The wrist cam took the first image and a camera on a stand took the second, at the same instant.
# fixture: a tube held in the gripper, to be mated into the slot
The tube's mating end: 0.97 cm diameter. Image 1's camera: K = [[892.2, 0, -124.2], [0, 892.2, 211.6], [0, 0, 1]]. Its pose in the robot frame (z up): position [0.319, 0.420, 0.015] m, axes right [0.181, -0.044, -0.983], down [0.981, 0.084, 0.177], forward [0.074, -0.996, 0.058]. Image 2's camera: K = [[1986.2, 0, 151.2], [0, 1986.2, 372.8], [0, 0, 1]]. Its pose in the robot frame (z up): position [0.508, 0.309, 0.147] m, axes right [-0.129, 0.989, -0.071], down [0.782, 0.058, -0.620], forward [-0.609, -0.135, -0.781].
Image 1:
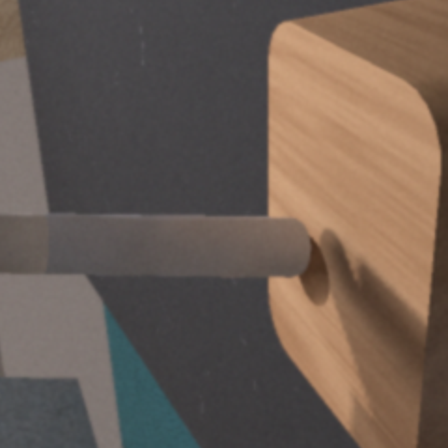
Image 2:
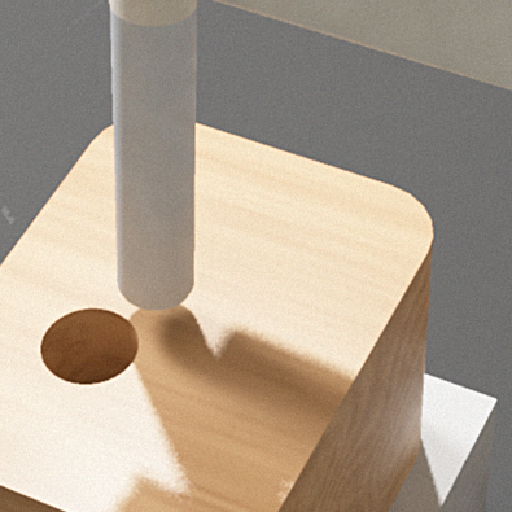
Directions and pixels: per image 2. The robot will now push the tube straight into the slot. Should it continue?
No. Tilt the tube's tail end 4.7 degrees to the left and 10.4 degrees toward the viewer, pivoting on its leading end. Shift the tube 9 mm to the left and 4 mm toward the viewer. Then push it straight in.
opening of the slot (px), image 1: [311, 270]
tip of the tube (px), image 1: [297, 247]
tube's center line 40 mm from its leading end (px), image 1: [48, 243]
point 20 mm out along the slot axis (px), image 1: [193, 290]
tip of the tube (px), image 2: [155, 288]
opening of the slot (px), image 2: [89, 345]
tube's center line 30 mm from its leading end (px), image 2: [154, 85]
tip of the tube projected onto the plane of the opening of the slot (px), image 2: [158, 314]
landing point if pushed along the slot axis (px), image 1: [328, 242]
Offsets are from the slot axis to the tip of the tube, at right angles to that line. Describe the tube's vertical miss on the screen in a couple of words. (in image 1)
Too far up
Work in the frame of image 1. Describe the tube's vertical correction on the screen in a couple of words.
Move it down
